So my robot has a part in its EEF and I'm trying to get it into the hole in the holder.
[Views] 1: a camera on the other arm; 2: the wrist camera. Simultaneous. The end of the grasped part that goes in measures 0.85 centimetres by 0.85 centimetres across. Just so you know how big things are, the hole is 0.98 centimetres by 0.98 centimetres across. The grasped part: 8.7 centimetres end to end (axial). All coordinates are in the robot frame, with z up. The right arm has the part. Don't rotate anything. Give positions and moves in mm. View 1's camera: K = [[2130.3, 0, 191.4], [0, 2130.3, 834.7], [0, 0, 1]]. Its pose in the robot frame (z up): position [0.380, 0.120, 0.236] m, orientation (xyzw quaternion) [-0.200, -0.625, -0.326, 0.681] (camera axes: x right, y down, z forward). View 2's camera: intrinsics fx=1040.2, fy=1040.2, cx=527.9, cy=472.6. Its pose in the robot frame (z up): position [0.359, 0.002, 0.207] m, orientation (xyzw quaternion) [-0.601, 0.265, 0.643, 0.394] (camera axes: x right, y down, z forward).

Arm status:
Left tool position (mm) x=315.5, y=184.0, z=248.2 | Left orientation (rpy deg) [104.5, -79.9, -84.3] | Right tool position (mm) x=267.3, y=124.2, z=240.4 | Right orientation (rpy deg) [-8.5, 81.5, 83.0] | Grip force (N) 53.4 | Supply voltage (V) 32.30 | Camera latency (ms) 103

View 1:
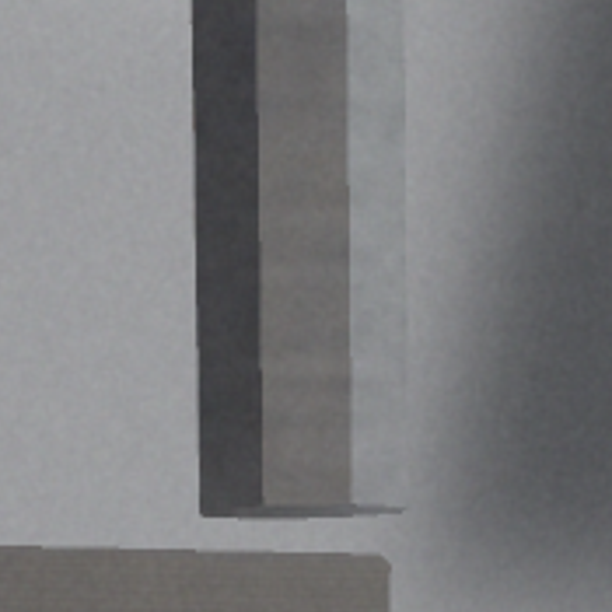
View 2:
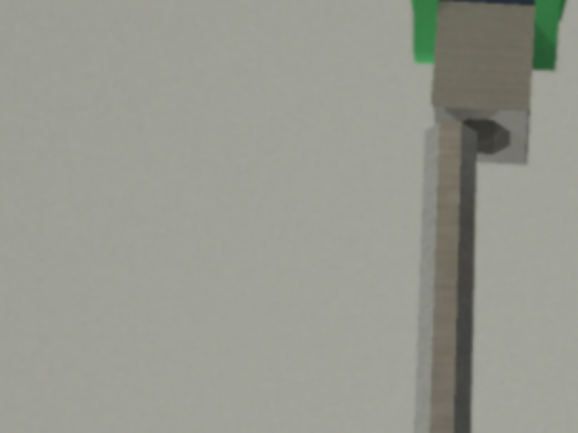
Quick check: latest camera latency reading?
103 ms
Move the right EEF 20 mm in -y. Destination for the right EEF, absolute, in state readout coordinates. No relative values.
x=267.3, y=104.2, z=240.4
